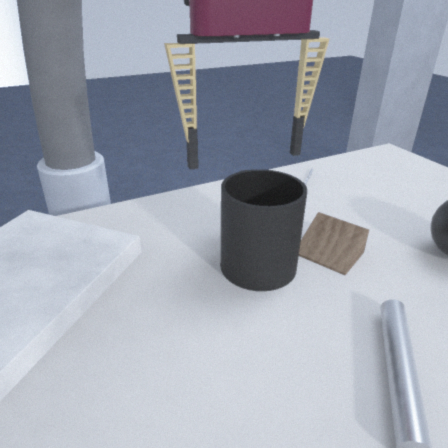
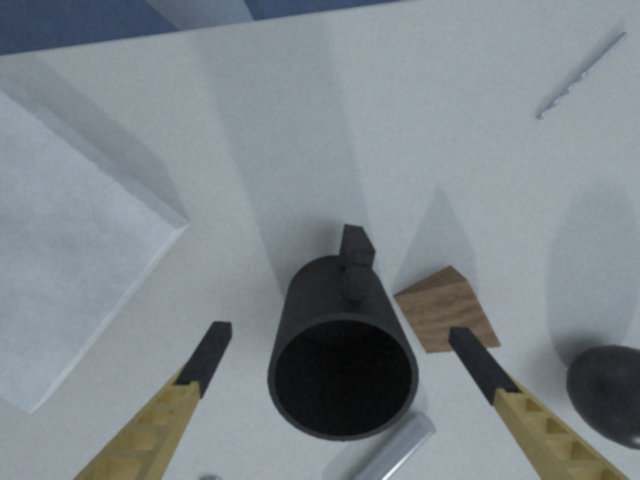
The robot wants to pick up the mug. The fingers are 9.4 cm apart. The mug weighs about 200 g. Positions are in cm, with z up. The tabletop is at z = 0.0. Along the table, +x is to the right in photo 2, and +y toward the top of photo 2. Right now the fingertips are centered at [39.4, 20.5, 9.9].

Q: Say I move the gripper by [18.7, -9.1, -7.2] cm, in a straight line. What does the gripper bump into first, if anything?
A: The mug
